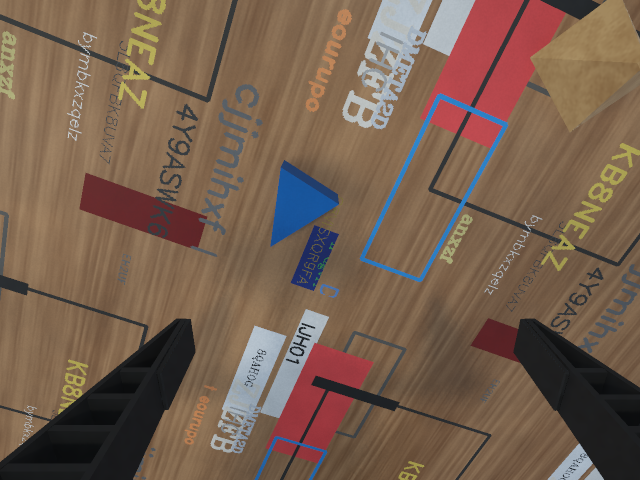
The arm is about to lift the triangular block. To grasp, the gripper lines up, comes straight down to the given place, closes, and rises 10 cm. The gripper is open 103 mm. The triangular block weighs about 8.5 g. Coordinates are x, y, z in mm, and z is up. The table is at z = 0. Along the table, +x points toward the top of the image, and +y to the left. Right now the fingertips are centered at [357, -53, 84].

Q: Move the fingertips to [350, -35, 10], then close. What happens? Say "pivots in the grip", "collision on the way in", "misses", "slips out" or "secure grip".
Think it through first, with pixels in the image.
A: Open fingertips: [202, 260] and [408, 260]
Their height above the table: 10 mm
Way in: clear.
Between the pads: nothing. They close 4 mm to the side of it.
Answer: misses

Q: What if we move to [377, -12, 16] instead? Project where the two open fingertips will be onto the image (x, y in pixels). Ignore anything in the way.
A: [144, 211] and [368, 211]

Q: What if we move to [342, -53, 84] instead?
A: [199, 375] and [507, 375]

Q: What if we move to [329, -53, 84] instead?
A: [203, 403] and [501, 403]

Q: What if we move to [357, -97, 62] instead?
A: [328, 300] and [607, 300]
